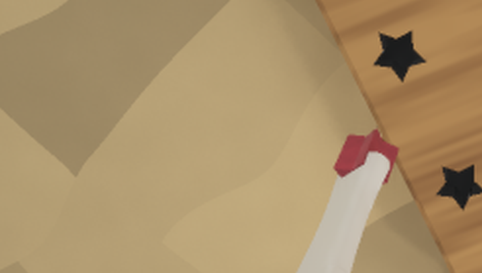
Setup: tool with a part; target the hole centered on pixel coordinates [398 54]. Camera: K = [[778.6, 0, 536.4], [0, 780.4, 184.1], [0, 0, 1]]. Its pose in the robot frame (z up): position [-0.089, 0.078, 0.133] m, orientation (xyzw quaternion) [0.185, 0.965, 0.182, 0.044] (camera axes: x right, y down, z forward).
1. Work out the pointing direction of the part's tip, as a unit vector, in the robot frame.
[-0.22, -0.30, -0.93]
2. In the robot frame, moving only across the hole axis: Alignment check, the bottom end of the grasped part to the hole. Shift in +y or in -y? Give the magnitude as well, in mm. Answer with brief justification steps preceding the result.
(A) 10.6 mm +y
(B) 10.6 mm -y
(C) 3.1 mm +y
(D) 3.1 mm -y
Move right ≈ 1.2 mm, along [-0.93, 0.37, 0.00]
Move down in the image ≈ -11.9 mm, along [0.37, 0.93, 0.00]
y: 1.2 × 0.37 + -11.9 × 0.93 = -10.6 mm
=> B
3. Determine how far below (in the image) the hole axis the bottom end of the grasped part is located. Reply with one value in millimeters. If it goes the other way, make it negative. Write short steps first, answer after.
Tip at (373, 146), hole at (398, 54)
Gap along the axis ≈ 23.0 mm
Pushed straight in, it lands at (396, 111)
Its miss has a component of 56.6 px down in the image
Scale that way ≈ 4.78 px/mm
Offset = 56.6 / 4.78 = 11.8 mm
=> 11.8
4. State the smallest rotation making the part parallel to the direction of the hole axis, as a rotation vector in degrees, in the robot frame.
[18, -13, 0]
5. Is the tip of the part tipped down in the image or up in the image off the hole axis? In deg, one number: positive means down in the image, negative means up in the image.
-21
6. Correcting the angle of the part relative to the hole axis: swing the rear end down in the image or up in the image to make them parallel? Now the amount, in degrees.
Up, 21°
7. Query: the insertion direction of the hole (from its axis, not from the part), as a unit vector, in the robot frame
[0.00, 0.00, -1.00]
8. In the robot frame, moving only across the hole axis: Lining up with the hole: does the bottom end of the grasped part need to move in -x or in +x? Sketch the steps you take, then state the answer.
Move right ≈ 1.2 mm, along [-0.93, 0.37, 0.00]
Move down in the image ≈ -11.9 mm, along [0.37, 0.93, 0.00]
x: 1.2 × -0.93 + -11.9 × 0.37 = -5.5 mm
=> -x
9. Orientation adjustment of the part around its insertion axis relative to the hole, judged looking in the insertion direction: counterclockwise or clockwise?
clockwise
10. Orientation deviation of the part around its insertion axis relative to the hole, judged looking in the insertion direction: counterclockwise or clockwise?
counterclockwise
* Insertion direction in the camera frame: [0.02, -0.37, 0.93]
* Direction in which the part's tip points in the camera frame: [0.10, -0.68, 0.73]
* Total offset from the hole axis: 11.9 mm
